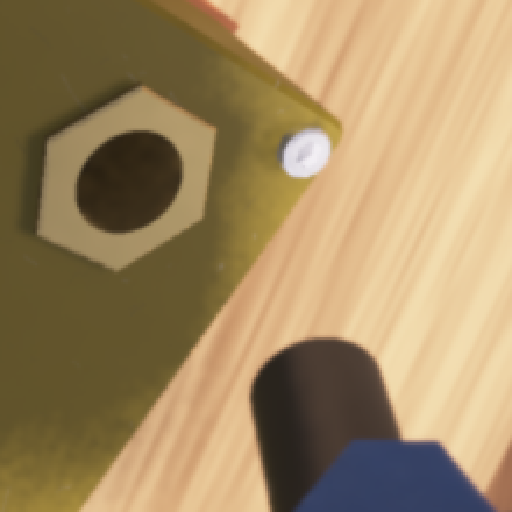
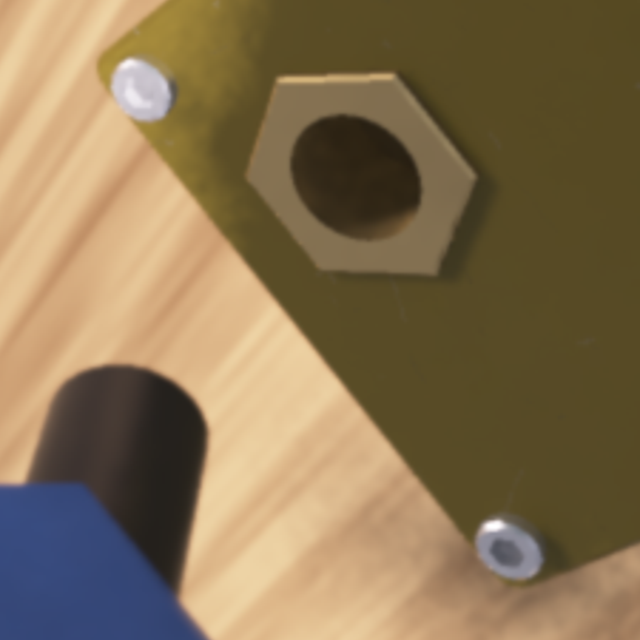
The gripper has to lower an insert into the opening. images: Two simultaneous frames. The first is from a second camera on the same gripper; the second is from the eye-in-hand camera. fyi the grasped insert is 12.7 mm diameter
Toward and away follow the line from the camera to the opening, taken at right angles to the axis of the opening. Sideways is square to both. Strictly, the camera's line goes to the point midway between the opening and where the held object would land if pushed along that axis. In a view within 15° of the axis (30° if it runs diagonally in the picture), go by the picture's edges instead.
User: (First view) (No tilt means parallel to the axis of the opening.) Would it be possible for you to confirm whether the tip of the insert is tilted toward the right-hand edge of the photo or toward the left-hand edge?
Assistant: It is tilted toward the right-hand edge.
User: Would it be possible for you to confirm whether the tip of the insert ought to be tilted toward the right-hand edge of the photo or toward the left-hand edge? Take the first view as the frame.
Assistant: It ought to be tilted toward the left-hand edge.
